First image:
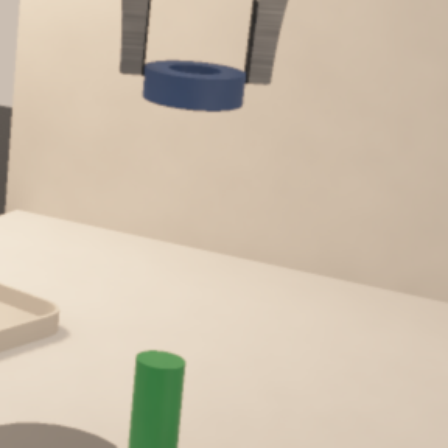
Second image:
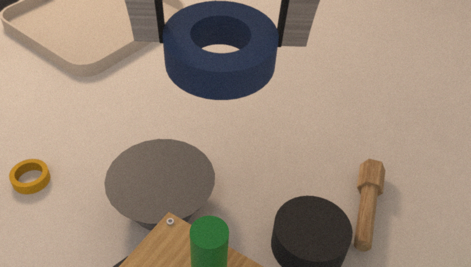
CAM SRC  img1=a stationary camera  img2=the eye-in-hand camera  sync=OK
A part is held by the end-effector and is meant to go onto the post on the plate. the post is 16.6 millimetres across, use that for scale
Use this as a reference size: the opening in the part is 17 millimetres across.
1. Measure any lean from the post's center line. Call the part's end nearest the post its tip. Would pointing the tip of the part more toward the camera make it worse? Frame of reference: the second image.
No

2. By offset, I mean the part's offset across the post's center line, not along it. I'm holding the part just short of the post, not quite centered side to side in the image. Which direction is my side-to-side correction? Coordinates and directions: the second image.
Leftward.
